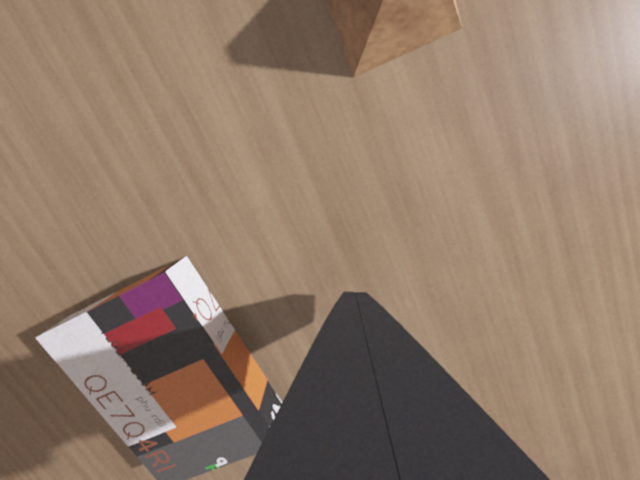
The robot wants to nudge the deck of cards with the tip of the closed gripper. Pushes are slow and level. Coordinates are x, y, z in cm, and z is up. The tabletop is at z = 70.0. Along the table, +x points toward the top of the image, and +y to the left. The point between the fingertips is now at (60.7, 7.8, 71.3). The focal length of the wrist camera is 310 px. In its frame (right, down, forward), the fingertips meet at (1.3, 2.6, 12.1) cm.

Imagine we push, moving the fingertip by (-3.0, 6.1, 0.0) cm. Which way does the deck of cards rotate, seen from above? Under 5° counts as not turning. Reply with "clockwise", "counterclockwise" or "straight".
straight

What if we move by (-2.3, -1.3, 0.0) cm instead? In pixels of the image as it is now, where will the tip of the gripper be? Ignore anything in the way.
(382, 356)

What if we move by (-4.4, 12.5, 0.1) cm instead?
(69, 389)

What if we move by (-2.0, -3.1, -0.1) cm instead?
(427, 351)

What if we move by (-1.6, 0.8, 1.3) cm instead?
(333, 361)
